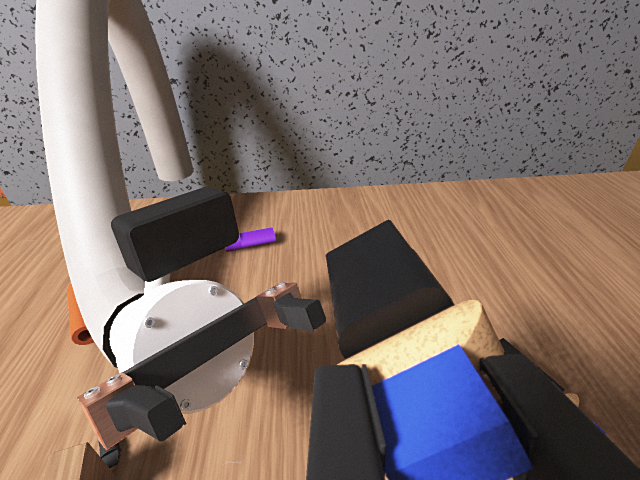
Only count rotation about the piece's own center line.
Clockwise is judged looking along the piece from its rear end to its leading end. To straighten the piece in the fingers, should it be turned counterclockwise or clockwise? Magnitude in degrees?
28° clockwise
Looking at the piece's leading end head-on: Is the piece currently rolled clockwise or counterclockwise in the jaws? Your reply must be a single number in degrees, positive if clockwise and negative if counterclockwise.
28
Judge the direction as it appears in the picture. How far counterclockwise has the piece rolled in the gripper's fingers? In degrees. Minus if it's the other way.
28
